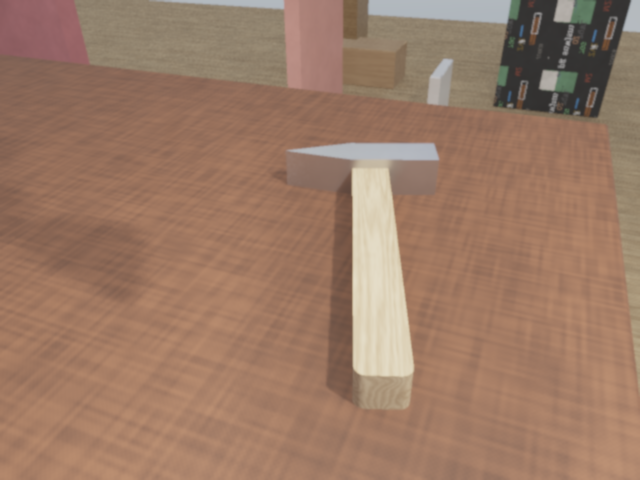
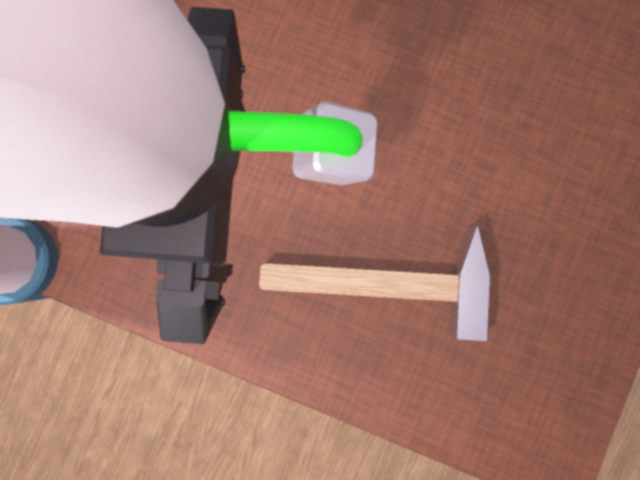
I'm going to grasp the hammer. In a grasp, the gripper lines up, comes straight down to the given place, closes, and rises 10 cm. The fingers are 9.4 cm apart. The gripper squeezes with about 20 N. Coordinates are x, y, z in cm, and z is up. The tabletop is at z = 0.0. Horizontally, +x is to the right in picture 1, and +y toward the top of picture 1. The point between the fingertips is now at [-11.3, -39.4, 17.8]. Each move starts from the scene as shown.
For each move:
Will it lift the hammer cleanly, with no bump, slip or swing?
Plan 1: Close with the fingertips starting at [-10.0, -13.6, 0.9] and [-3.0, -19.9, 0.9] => No
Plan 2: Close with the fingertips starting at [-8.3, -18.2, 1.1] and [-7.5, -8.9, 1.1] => No
